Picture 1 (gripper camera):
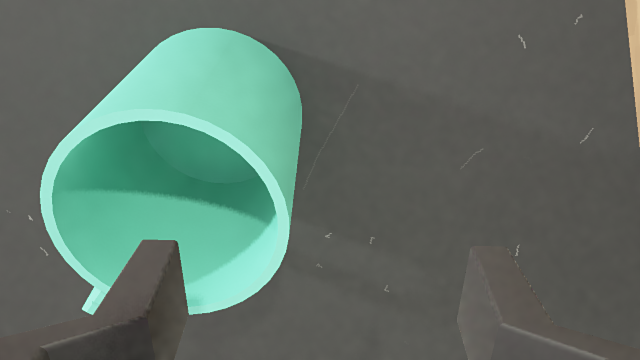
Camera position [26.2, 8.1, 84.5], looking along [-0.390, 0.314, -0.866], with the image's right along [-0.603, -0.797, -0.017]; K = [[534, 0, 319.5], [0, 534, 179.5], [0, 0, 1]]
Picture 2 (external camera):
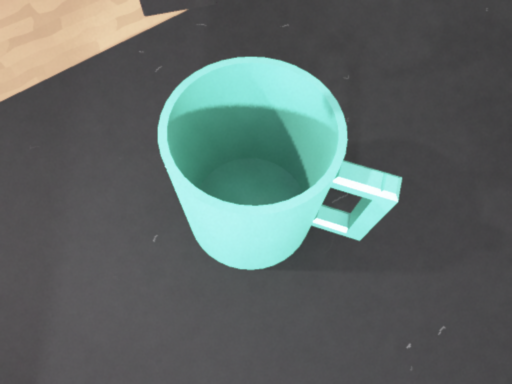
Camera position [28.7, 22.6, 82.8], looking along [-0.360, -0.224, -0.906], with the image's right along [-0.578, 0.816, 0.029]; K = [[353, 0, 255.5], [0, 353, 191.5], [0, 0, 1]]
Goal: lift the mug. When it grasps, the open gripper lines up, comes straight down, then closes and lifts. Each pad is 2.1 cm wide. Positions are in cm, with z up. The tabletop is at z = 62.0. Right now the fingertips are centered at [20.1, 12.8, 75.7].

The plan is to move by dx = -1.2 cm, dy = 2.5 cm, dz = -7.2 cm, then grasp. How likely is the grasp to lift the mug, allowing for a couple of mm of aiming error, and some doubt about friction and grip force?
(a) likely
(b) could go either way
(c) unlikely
a
